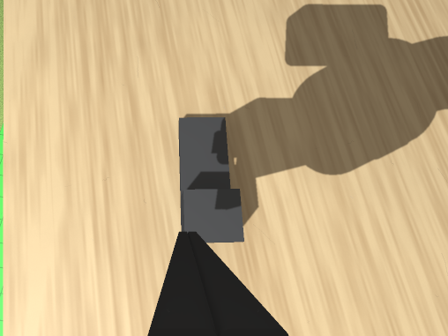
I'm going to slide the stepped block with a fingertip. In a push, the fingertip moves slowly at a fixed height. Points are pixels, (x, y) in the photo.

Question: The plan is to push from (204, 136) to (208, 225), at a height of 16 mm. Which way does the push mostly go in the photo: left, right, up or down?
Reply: down

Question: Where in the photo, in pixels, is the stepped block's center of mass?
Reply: (206, 193)

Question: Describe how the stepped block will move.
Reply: It slides along with almost no turn.
